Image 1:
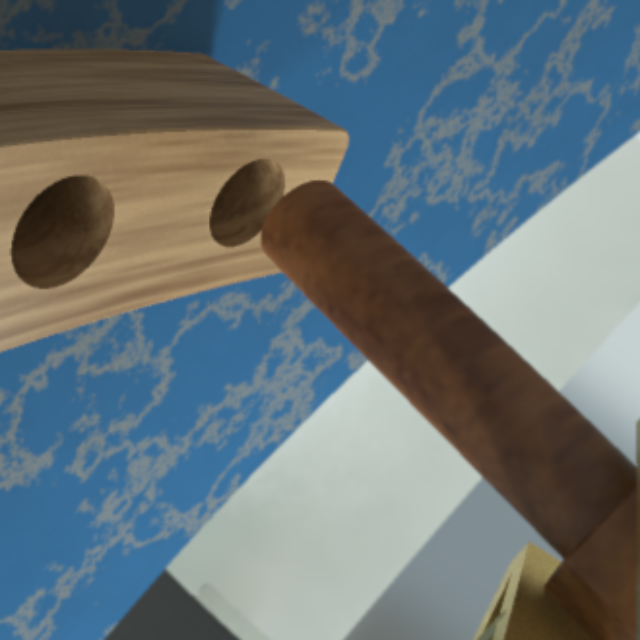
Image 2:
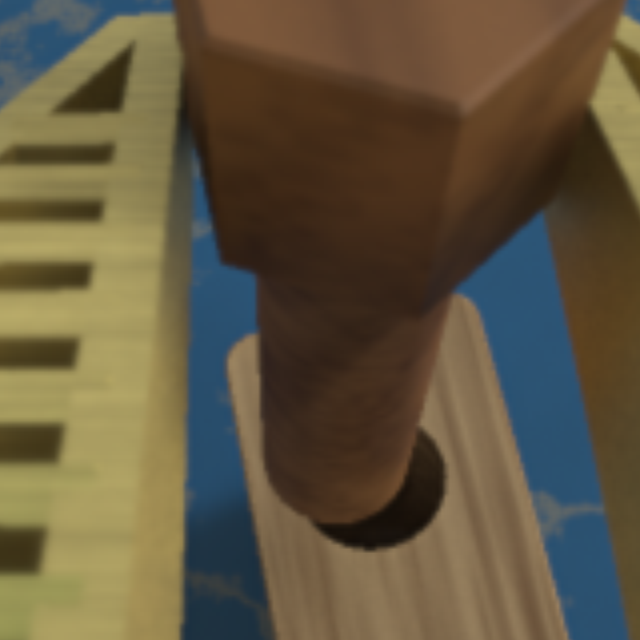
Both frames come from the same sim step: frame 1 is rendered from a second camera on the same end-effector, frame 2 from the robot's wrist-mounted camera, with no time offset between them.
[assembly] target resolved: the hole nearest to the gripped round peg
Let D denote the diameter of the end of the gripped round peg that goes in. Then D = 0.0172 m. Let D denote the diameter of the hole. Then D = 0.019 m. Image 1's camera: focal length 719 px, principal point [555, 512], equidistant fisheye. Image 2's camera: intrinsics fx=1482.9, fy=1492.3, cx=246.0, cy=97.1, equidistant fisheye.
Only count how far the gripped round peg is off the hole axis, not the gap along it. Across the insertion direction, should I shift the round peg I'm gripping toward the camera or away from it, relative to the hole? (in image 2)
I should shift it away from the camera.

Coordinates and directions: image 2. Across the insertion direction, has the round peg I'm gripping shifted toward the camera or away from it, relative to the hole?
It has shifted toward the camera.

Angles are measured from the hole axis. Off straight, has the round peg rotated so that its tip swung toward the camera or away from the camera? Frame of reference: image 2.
Away from the camera

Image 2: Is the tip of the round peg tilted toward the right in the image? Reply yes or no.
no

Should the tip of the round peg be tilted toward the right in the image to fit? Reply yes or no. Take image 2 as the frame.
yes
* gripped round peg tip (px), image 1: [301, 220]
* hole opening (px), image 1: [248, 203]
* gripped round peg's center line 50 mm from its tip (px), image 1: [492, 406]
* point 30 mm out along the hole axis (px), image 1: [359, 279]
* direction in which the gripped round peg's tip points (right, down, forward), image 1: [-0.70, -0.70, 0.12]
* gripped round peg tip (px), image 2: [335, 453]
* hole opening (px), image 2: [372, 480]
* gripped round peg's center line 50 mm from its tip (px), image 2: [354, 282]
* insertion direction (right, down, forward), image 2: [0.13, 0.59, 0.80]
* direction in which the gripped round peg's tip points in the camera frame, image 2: [0.02, 0.51, 0.86]
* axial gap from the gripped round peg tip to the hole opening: 14.9 mm
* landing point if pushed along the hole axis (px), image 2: [344, 498]
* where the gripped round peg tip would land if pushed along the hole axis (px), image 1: [248, 186]

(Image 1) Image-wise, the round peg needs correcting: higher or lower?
Lower

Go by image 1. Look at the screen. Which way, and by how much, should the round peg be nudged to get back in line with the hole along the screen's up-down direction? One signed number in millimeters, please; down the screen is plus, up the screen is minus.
+2.7 mm
